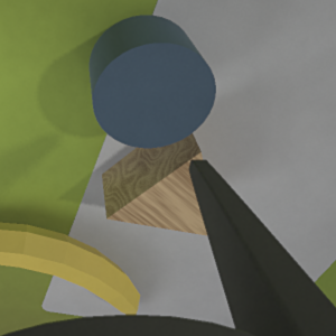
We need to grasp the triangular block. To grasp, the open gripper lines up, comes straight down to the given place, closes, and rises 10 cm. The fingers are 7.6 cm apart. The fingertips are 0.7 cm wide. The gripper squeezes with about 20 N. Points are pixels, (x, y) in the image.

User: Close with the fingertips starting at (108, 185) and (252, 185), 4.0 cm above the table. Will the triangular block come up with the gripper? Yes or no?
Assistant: No
